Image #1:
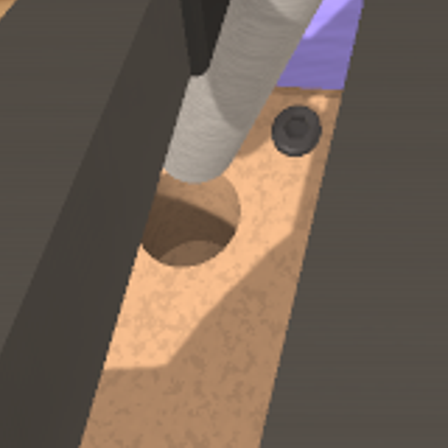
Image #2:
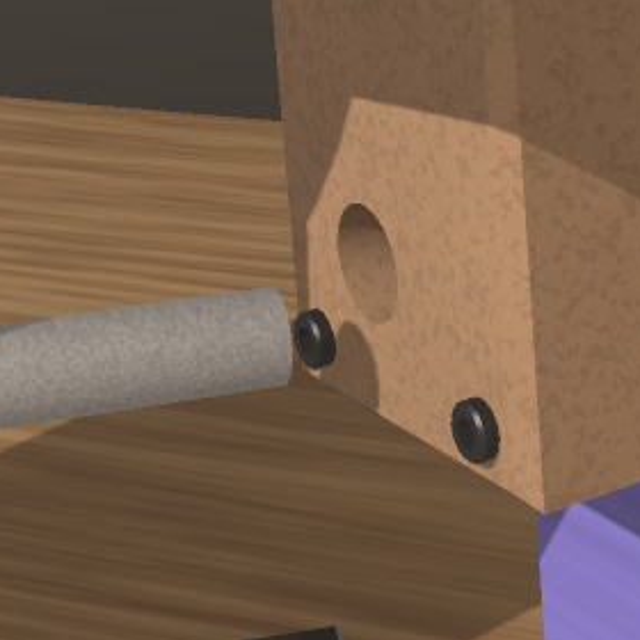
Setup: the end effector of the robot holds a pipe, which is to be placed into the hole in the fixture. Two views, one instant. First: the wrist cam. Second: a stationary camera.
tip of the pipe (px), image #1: (196, 142)
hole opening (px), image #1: (188, 215)
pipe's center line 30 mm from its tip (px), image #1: (256, 21)
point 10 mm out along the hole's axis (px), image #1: (184, 176)
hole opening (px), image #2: (366, 263)
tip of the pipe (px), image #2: (278, 335)
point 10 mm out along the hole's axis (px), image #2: (251, 293)
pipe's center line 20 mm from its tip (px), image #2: (15, 374)
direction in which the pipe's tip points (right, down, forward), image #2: [0.91, -0.08, 0.42]
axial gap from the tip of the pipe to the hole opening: 7.9 mm
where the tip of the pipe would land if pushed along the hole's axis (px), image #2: (368, 311)
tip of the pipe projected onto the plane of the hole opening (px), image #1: (199, 173)
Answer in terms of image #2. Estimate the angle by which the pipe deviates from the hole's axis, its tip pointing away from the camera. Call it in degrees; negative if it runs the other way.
-9
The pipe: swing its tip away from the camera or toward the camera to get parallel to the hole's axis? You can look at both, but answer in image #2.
away
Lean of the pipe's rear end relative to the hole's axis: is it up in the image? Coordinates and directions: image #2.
yes
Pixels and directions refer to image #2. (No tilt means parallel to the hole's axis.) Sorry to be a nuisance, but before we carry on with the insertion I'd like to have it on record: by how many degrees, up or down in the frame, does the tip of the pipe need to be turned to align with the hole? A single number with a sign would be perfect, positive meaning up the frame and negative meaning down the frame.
+7°
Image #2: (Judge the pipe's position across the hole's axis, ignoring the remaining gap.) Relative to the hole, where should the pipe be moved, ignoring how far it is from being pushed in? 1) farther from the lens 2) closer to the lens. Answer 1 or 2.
2
